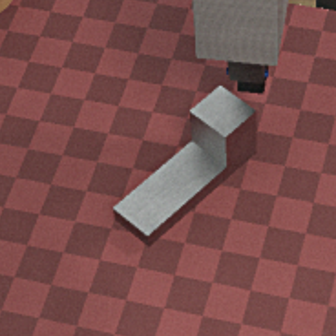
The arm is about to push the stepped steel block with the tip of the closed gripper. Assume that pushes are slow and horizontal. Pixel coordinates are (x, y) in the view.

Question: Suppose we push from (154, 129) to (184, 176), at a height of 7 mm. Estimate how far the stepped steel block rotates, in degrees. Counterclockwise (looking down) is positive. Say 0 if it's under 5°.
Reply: 24
